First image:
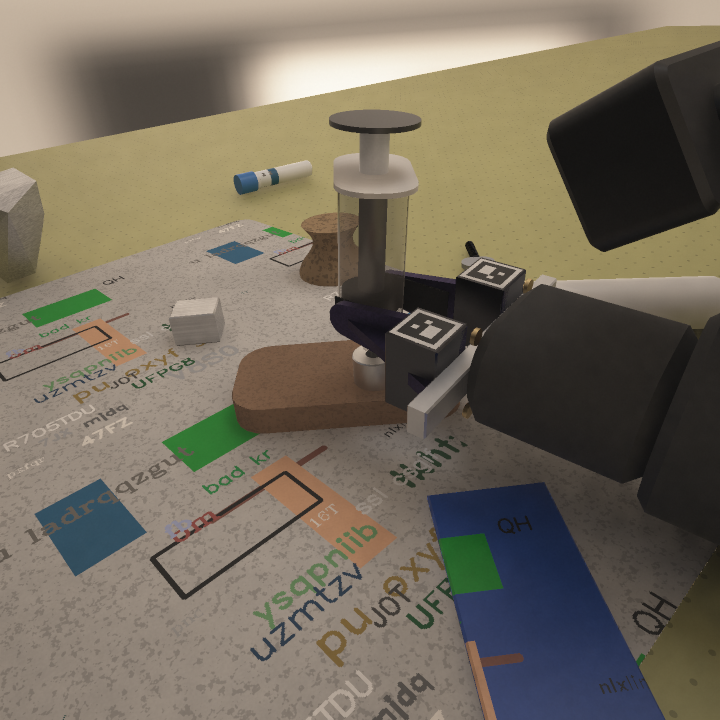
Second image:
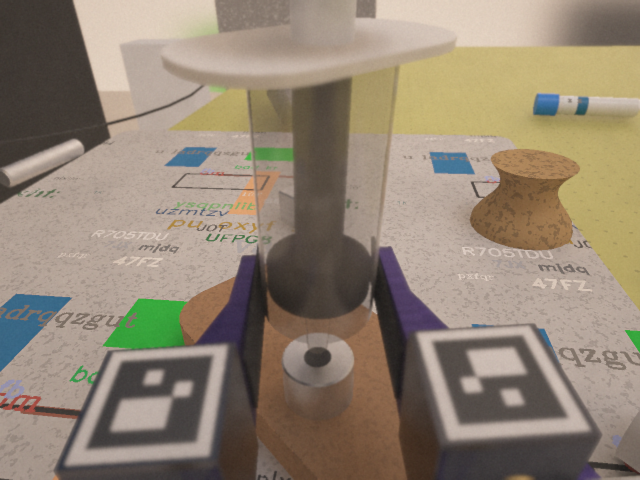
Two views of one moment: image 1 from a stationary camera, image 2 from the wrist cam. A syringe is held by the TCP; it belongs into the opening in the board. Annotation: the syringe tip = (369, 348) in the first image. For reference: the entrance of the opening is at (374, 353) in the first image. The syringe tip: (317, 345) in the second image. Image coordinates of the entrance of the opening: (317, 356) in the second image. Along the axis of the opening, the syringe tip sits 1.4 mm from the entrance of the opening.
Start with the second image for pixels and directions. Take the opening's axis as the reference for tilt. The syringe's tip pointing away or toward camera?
away
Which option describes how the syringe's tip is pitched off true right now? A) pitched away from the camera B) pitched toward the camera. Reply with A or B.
A
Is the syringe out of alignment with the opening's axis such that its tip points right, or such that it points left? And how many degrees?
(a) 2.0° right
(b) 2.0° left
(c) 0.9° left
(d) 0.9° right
b
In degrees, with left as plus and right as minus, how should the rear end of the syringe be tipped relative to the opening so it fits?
+2.0°
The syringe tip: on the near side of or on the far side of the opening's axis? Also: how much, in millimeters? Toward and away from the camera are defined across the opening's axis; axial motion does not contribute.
1.9 mm to the far side
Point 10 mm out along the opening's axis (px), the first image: (372, 329)
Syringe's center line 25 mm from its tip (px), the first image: (371, 285)
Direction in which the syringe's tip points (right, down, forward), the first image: [-0.01, 0.84, 0.54]
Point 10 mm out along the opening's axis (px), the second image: (316, 322)
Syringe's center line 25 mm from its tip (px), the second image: (318, 255)
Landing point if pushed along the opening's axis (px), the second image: (317, 350)
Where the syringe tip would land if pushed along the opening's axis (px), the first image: (369, 351)
